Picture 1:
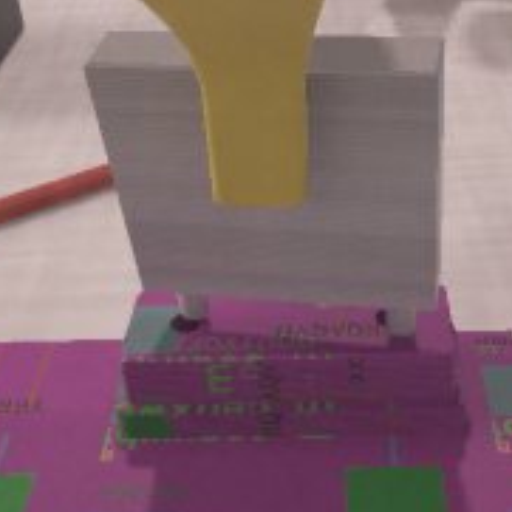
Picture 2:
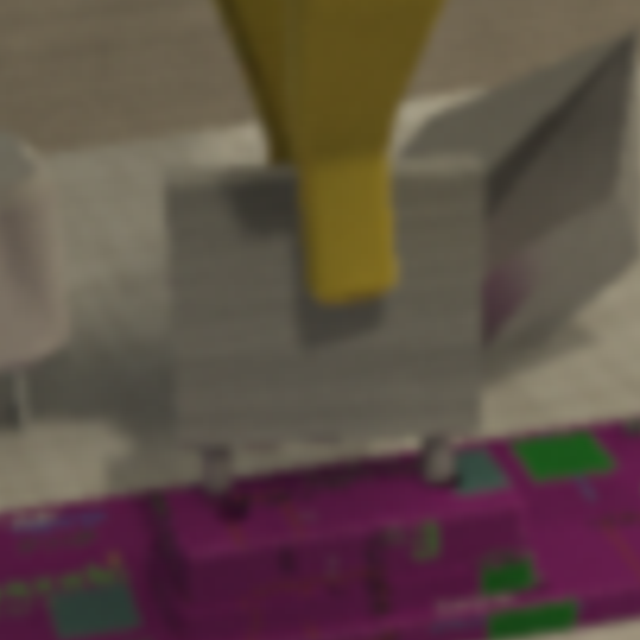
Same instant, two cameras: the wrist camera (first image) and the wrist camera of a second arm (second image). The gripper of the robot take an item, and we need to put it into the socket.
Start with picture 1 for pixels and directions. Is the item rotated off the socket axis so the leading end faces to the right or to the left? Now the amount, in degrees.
right, 3°
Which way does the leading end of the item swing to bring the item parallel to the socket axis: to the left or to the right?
left
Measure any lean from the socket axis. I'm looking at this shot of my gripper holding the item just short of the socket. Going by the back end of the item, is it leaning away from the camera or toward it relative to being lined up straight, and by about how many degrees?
Toward the camera, 8°
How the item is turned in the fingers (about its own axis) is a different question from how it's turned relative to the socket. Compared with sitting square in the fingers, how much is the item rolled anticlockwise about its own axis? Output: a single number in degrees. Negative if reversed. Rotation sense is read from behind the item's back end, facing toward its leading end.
-10
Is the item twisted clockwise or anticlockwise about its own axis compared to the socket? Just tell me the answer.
clockwise
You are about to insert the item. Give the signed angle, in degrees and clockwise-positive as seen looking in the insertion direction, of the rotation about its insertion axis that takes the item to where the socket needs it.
-10°
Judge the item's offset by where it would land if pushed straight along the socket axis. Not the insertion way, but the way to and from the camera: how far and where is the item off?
2.0 mm too close to the camera
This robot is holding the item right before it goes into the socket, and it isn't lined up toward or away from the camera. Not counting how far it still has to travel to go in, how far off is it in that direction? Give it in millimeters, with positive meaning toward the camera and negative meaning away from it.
+2.0 mm
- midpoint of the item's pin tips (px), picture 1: [296, 320]
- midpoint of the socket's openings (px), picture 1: [289, 319]
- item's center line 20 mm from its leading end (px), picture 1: [283, 215]
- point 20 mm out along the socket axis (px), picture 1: [281, 205]
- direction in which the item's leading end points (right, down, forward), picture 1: [0.07, 0.74, 0.66]
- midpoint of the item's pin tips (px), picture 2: [327, 483]
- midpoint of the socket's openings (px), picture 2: [339, 496]
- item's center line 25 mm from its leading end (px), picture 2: [324, 313]
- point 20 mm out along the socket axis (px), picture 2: [338, 370]
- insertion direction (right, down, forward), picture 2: [0.04, 0.83, 0.56]
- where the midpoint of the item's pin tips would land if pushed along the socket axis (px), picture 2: [327, 491]
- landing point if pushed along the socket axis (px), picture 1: [296, 327]
